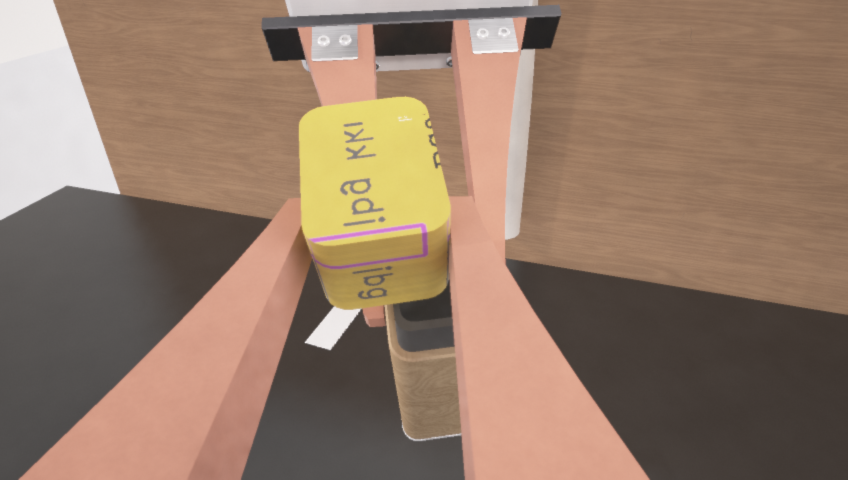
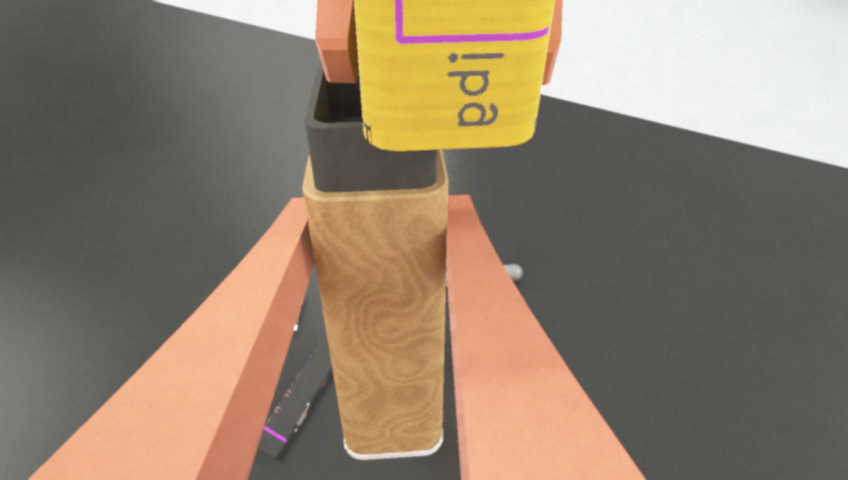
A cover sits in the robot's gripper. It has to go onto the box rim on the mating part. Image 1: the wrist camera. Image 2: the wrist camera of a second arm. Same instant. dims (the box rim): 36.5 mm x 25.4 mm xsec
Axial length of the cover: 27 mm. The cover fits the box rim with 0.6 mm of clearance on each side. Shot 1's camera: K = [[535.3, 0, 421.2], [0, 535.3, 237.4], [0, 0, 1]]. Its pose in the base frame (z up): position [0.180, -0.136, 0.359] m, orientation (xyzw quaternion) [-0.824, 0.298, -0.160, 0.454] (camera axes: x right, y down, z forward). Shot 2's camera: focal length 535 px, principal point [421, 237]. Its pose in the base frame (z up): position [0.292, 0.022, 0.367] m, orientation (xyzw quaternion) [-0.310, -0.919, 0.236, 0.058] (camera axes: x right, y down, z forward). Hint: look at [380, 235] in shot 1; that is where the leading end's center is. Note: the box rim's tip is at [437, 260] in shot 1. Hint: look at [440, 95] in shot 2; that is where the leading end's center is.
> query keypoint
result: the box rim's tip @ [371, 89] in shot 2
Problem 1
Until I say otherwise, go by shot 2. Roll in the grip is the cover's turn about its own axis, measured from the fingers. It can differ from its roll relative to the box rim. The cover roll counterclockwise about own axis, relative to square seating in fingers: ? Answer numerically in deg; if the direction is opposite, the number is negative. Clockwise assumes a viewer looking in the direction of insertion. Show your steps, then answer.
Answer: Across its leading end, its midline runs from [363, 98] to [515, 92]
Square in the fingers, that would run from [364, 93] to [516, 97]
So it's rolled about 9° counterclockwise
So: +9
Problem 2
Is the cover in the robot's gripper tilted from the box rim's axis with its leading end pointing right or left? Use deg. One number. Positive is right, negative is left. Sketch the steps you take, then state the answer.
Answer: Leading end at [440, 95]
10 mm back along its center line: [441, 45]
If it were straight, that would be at [440, 44]
The difference has a component of 0.6 px right
At about 5.32 px/mm, that's 0.6 / 5.32 = 0.1 mm
Its rear end leans asin(0.1 / 10) = 1° that way, so its leading end points left
So: -1
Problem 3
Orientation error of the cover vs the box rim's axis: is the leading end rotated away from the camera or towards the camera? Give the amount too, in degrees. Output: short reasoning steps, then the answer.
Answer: If it were straight, the cover would be seen about 68° from end-on
It's seen about 65° from end-on
Its rear end leans 68 - 65 = 3° towards the camera, so its leading end points away from the camera
So: Away, 3°
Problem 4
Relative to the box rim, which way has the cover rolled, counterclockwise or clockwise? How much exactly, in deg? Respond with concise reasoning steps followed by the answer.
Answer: Across its leading end, its midline runs from [363, 98] to [515, 92]
Matched to the box rim, that would run from [363, 97] to [515, 93]
So it's rolled about 1° counterclockwise
So: Counterclockwise, 1°
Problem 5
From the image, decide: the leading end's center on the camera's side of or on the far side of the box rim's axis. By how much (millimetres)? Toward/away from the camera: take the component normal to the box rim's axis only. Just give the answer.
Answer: Camera's side, 8.1 mm
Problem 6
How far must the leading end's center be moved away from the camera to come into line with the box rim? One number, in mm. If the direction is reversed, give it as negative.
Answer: +8.1
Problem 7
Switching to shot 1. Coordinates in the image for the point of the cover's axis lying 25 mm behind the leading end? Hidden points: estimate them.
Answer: [370, 168]
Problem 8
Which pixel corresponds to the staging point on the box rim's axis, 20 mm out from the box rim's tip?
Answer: [439, 215]
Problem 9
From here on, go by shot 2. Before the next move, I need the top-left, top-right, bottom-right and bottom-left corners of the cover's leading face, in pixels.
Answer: [362, 57], [495, 53], [542, 145], [364, 153]
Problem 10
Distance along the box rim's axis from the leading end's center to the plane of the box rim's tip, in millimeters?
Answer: 1.6 mm
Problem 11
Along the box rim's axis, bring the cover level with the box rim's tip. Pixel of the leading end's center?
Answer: [439, 103]
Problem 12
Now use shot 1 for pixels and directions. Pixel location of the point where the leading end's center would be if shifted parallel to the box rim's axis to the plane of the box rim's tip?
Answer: [381, 238]
